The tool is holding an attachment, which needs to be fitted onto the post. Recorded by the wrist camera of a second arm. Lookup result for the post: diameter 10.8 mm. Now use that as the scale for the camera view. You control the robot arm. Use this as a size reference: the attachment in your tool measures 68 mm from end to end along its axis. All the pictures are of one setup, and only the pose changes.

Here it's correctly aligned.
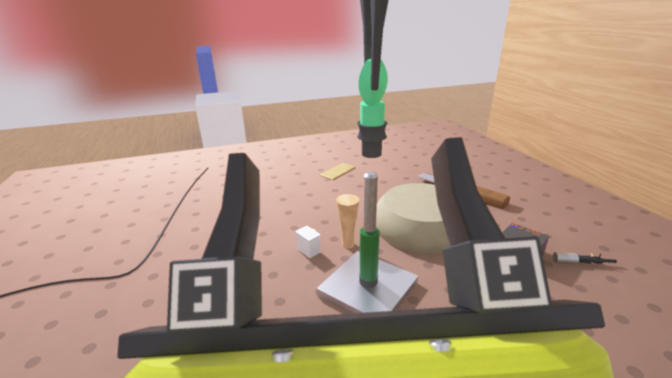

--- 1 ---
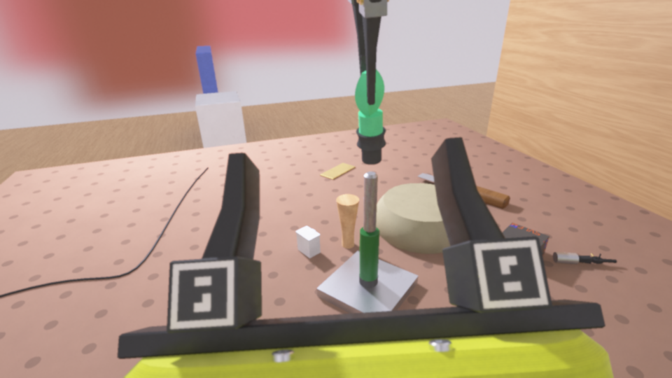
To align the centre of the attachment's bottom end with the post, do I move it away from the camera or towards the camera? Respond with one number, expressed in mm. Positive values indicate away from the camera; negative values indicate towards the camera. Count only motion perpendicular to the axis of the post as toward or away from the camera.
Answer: -3

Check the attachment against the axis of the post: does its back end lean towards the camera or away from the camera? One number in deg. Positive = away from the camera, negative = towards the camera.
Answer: -9

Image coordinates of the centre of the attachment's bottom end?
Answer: (371, 159)

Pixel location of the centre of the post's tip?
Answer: (371, 173)

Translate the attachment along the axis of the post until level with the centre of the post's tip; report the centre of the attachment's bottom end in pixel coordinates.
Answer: (371, 171)

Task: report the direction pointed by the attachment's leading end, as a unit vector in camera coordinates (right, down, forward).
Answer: [0.08, 0.81, 0.58]

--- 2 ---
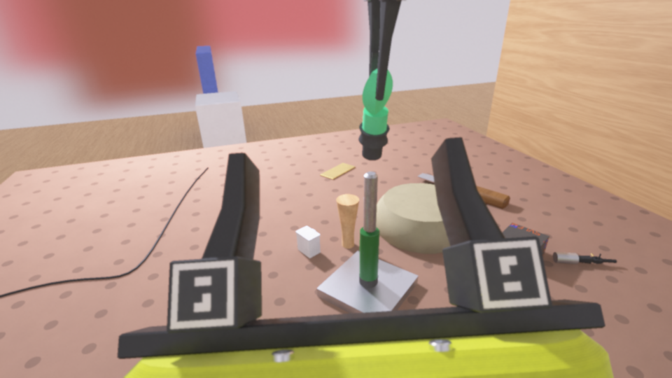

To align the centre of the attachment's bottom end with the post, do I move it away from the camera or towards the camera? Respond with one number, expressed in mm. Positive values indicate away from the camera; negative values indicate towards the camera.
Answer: -4

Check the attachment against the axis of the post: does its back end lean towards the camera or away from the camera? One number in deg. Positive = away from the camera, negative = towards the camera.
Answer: -17

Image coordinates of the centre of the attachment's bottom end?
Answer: (371, 154)

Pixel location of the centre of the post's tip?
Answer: (371, 173)

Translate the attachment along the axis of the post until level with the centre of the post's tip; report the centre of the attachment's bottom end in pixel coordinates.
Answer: (371, 171)

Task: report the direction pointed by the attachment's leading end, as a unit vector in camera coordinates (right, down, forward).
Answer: [0.00, 0.72, 0.69]

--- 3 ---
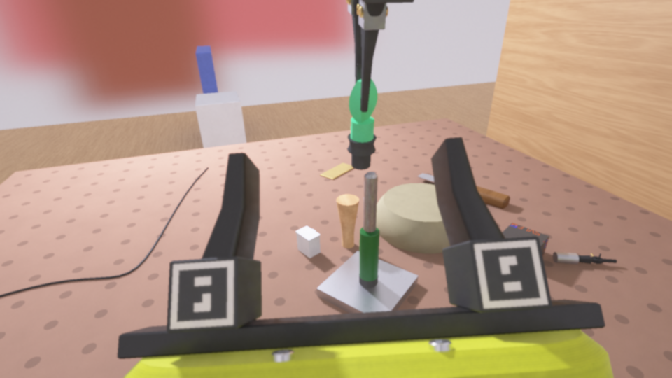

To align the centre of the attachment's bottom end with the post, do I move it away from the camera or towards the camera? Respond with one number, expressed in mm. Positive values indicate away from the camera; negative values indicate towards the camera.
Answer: -9

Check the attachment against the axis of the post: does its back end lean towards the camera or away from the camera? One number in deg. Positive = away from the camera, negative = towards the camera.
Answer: -7

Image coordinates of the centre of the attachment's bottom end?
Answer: (360, 165)

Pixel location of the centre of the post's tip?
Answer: (371, 173)

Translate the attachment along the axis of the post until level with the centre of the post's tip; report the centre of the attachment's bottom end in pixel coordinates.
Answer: (360, 168)

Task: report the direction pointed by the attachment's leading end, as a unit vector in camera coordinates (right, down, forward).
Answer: [0.01, 0.82, 0.57]

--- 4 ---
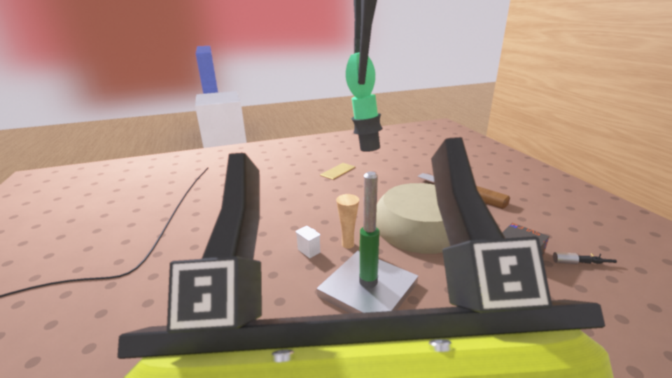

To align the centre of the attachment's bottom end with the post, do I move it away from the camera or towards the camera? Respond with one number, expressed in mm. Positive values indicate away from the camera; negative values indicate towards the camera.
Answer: -1

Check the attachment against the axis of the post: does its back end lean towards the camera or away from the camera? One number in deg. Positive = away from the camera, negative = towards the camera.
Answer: 4

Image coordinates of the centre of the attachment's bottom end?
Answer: (370, 148)

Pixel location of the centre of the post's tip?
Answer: (371, 173)

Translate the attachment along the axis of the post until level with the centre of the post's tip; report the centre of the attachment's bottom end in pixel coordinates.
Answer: (369, 172)

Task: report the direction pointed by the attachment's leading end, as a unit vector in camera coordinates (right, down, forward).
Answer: [0.16, 0.91, 0.37]
